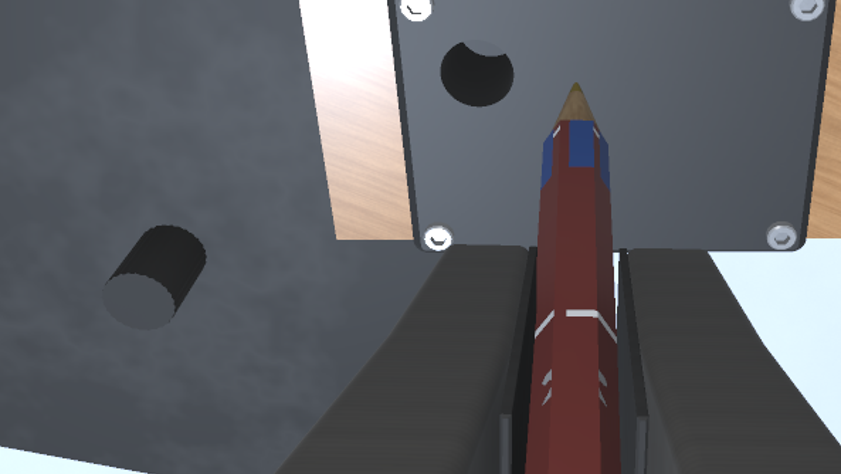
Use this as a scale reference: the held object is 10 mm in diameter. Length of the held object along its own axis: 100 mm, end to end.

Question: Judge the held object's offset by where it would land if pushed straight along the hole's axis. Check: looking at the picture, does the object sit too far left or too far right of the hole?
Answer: Too far right
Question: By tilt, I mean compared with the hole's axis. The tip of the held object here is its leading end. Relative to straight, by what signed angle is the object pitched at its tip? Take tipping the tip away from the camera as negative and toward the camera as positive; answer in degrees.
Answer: +5.3°
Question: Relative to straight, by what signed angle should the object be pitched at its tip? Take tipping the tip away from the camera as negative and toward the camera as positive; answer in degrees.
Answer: -5.3°
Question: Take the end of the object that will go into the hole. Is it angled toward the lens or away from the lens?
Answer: Toward the lens
